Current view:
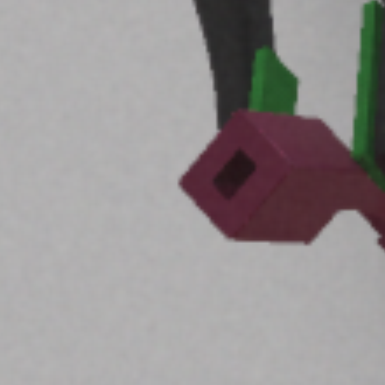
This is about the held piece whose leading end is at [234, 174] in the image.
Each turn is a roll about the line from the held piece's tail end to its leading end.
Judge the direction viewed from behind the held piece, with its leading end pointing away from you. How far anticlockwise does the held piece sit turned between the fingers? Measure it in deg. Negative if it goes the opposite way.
-26.6
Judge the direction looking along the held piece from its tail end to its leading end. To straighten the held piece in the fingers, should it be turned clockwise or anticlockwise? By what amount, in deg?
26.6 degrees anticlockwise
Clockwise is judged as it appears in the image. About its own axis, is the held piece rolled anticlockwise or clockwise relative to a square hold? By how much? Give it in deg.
26.6 degrees anticlockwise
